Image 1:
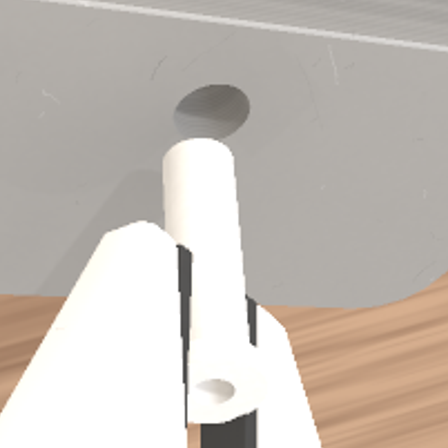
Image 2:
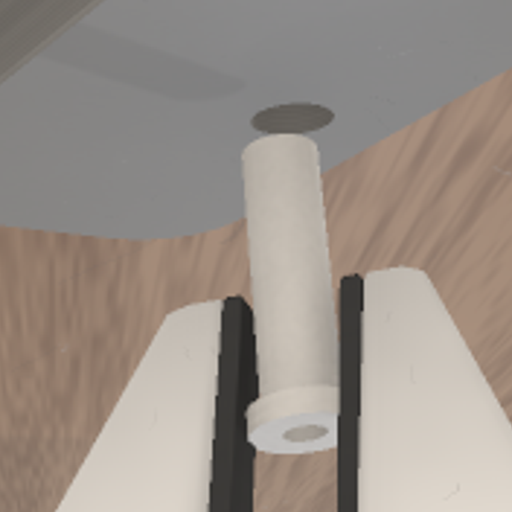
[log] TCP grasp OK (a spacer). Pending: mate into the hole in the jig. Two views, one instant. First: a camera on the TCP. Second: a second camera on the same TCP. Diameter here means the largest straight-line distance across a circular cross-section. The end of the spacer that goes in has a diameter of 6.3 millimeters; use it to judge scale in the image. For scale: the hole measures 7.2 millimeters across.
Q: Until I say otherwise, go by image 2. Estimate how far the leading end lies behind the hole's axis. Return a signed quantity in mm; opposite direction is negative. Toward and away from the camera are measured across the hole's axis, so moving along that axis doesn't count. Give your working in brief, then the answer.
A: Image 2: leading end at [279, 153], hole at [292, 119]
Image 1: leading end at [197, 162], hole at [211, 113]
Let g be the gap along the axis, d the offset away from image 2's camera, and s the offset to the right in image 2
s ≈ -1.3 mm
In image 2 it looks 2.7 mm out along the axis: 0.93 g + 0.36 d = 2.7
In image 1 it looks -2.5 mm across the axis (right is positive): 1.0 d - 0.07 s = -2.5
Solving: g = 3.9 mm, d = -2.6 mm
Answer: -2.6
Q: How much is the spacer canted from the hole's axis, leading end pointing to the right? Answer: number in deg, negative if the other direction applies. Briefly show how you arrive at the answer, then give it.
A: Leading end at [279, 153]
20 mm back along its center line: [300, 384]
If it were straight, that would be at [295, 396]
The difference has a component of 5.9 px to the right
At about 13.09 px/mm, that's 5.9 / 13.09 = 0.5 mm
Its tail end leans asin(0.5 / 20) = 1° that way, so its leading end points to the left
Answer: -1
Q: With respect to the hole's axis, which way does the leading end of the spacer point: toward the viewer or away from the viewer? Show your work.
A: If it were straight, the spacer would be seen about 70° from end-on
It's seen about 61° from end-on
Its tail end leans 70 - 61 = 9° toward the viewer, so its leading end points away from the viewer
Answer: away
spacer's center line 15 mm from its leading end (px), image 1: [206, 299]
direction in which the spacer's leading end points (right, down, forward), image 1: [-0.11, -0.63, 0.77]
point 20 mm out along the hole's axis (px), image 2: [309, 352]
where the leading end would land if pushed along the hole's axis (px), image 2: [276, 109]
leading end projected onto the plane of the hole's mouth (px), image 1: [189, 132]
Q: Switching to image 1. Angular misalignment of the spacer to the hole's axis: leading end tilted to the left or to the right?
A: right
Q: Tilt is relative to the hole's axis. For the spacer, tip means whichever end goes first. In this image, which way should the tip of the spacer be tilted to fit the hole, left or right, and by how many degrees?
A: Left, 9 degrees
